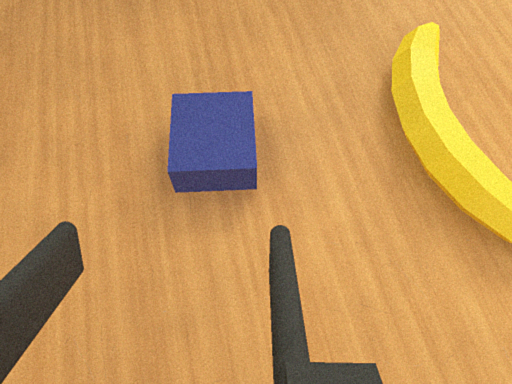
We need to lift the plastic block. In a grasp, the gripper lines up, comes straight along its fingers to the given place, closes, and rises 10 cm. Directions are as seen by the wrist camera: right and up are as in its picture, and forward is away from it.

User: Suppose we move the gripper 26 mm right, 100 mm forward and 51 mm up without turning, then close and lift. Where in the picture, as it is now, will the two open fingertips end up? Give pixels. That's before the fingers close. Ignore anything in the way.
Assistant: (195, 141) and (305, 143)

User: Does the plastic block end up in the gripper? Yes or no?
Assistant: No
